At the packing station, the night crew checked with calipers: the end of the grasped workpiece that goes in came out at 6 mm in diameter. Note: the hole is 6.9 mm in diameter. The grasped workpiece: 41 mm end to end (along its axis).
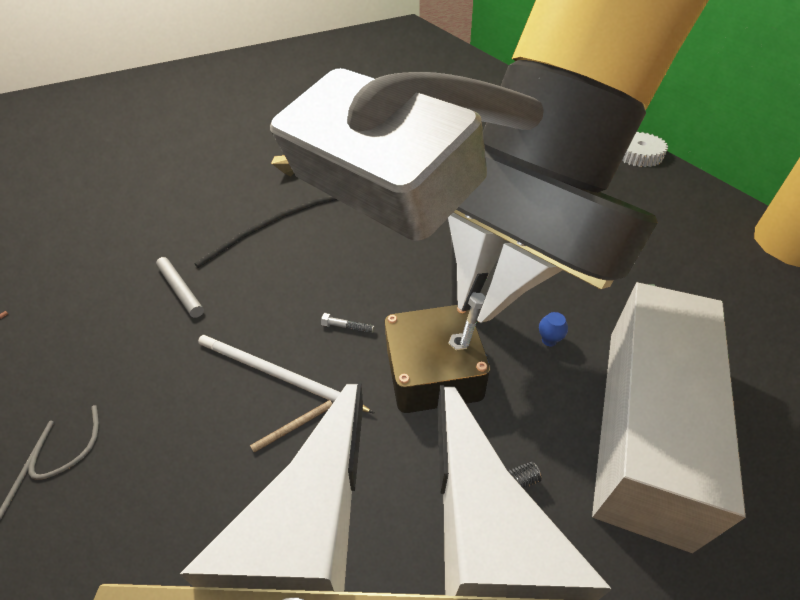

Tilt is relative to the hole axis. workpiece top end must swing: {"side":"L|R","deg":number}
{"side":"L","deg":7}
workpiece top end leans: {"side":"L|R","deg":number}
{"side":"R","deg":7}
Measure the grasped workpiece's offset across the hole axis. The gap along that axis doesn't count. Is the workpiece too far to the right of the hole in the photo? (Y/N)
Y
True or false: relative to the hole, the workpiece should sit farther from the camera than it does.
True
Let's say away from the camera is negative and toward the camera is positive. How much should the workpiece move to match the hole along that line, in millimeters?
-2.6 mm
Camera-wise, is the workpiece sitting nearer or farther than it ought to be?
nearer
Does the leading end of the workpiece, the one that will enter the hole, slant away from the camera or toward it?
toward
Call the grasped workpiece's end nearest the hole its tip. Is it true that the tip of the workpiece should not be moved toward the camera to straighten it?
Yes
